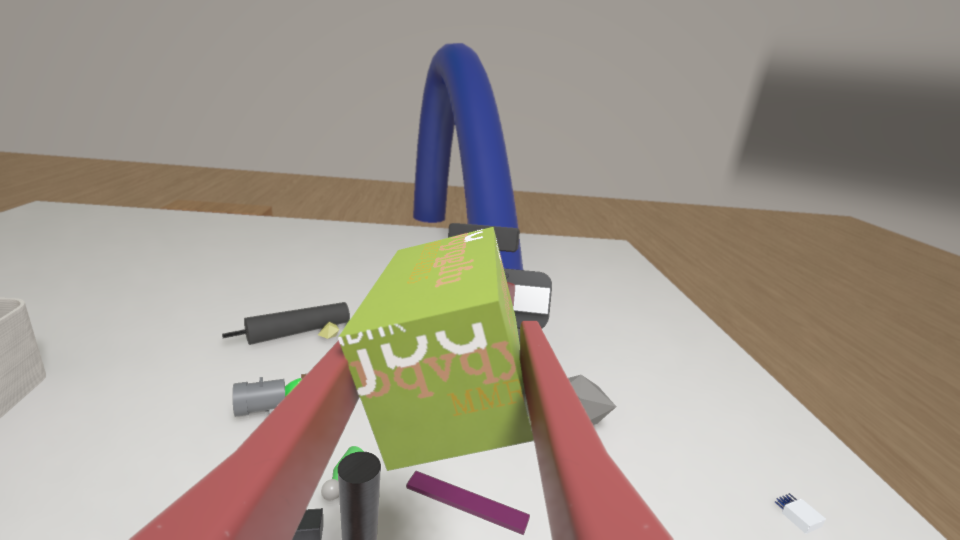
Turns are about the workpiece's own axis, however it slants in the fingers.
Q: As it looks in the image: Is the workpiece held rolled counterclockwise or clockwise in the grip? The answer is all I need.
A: Counterclockwise
